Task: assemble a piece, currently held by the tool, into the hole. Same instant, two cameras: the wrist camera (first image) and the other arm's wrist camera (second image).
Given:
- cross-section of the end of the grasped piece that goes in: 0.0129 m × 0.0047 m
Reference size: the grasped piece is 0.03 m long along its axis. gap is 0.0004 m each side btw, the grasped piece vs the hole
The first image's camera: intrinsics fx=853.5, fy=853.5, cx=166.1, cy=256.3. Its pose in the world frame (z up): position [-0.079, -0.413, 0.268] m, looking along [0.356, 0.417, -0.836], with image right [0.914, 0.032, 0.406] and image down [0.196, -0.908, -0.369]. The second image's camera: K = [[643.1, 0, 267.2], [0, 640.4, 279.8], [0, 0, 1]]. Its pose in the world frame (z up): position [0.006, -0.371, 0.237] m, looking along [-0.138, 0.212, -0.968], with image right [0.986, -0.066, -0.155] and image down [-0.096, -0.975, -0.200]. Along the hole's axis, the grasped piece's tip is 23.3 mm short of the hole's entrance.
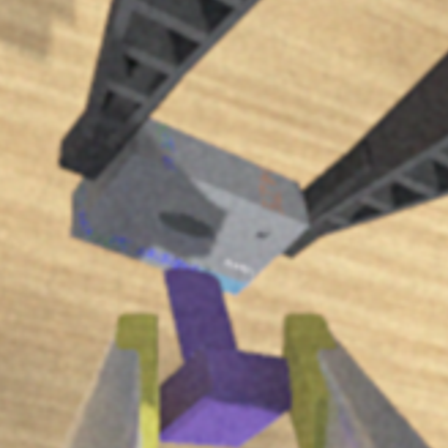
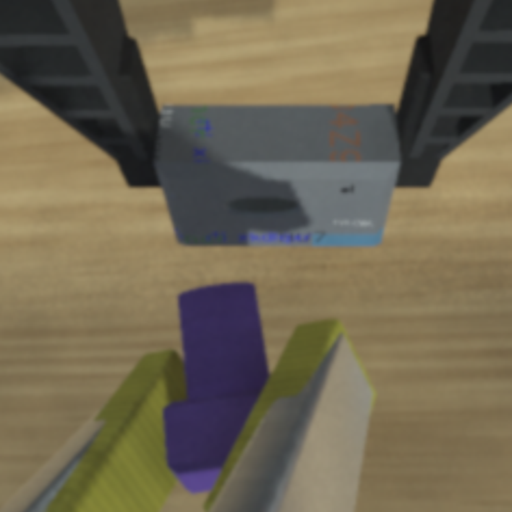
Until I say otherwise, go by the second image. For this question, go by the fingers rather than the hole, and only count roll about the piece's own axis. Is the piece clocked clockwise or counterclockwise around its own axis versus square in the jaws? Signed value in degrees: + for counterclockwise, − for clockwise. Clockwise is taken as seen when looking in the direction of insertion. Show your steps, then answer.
Across its tip, its midline runs from (178,296) to (253,285)
Square in the fingers, that would run from (187,304) to (246,276)
So it's rolled about 32° clockwise
Answer: -32
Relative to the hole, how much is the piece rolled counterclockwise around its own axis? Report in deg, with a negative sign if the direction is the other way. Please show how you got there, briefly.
Across its tip, its midline runs from (178,296) to (253,285)
Matched to the hole, that would run from (178,296) to (253,285)
So it's rolled about 0°
Answer: 0
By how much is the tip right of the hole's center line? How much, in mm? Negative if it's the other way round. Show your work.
Tip at (216,290), hole at (262,207)
Gap along the axis ≈ 23.3 mm
Pushed straight in, it lands at (223,177)
Its miss has a component of 40.1 px left
Scale that way ≈ 5.32 px/mm
Offset = 40.1 / 5.32 = 7.5 mm
Answer: -7.5
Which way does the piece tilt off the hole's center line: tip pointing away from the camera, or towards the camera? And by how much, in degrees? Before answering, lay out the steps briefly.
If it were straight, the piece would be seen about 63° from end-on
It's seen about 63° from end-on
Its tail end leans 63 - 63 = 0°
Answer: 0 degrees
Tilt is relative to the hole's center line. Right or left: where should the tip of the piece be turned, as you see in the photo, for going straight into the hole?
right
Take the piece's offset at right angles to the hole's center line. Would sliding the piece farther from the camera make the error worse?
No
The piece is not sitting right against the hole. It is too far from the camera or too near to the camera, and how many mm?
Too near to the camera, by 9.0 mm.
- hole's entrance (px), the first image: (186,227)
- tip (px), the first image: (191,276)
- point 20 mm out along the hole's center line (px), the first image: (192,300)
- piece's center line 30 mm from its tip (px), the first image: (228,424)
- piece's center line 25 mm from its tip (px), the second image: (236,440)
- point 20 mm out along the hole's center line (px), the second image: (259,299)
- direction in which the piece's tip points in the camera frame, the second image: [-0.15, -0.88, 0.46]
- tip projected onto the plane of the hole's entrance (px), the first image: (183,188)
